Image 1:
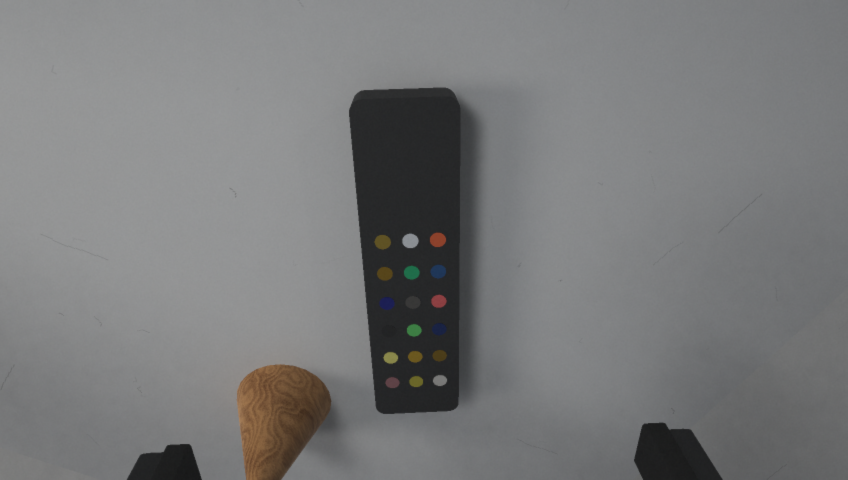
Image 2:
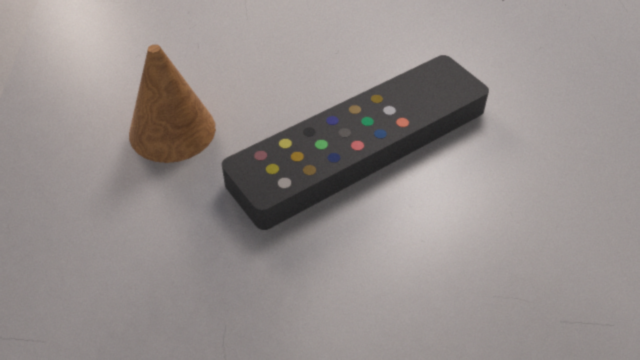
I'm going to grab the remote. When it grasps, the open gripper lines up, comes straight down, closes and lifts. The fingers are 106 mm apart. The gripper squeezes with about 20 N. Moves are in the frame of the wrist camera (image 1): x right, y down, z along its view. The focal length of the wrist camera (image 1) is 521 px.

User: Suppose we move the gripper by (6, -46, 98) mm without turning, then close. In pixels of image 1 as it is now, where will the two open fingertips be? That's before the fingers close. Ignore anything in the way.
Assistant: (310, 256) and (557, 247)

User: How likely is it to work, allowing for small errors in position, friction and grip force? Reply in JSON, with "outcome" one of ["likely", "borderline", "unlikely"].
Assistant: {"outcome": "unlikely"}
